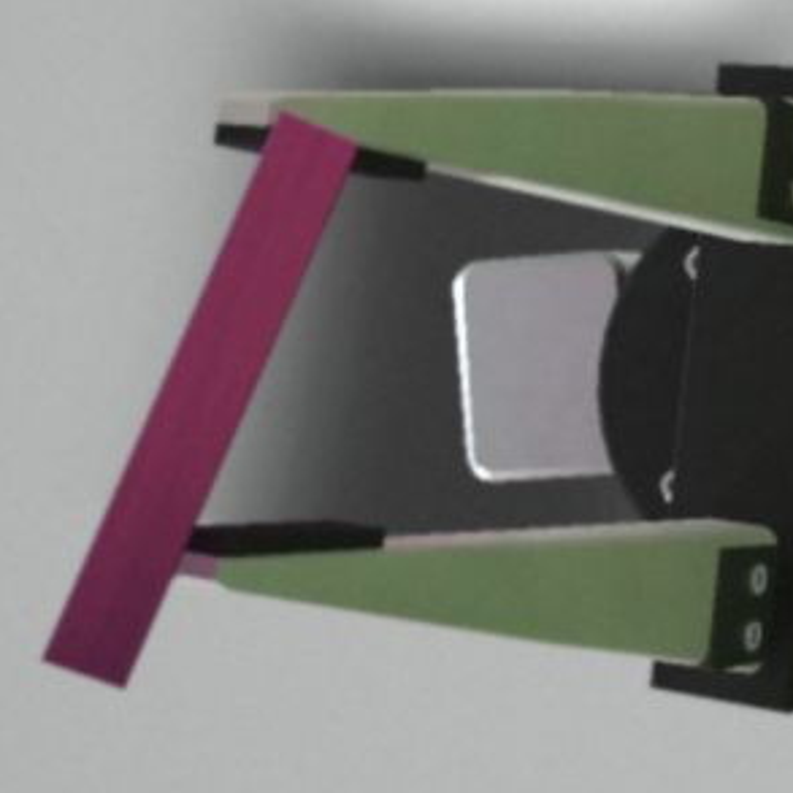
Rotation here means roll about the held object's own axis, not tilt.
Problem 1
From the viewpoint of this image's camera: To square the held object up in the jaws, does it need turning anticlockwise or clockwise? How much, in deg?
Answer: Anticlockwise, 16°
